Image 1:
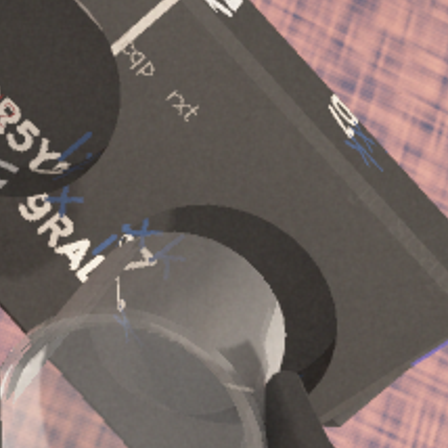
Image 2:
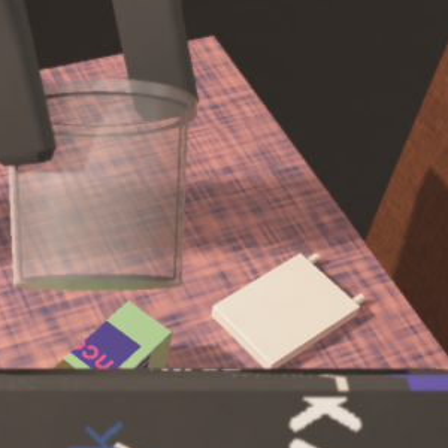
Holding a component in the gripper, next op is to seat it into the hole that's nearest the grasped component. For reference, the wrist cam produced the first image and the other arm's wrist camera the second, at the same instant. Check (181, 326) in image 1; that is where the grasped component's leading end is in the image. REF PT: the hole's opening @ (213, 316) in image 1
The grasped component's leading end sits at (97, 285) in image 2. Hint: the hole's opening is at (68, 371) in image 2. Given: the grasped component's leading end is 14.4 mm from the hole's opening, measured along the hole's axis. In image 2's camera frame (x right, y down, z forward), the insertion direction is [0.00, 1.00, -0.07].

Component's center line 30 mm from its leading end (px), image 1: (123, 438)
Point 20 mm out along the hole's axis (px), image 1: (183, 381)
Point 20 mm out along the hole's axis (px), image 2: (68, 254)
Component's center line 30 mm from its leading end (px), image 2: (97, 110)
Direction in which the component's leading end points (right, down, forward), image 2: [0.00, 1.00, -0.08]
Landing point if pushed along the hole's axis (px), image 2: (97, 372)
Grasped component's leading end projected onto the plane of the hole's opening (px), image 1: (203, 282)
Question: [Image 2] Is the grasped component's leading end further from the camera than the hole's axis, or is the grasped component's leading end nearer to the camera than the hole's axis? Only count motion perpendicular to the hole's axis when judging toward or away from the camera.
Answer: Nearer
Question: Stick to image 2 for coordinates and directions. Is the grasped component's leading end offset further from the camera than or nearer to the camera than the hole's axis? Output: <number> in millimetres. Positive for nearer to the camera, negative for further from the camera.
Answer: 3
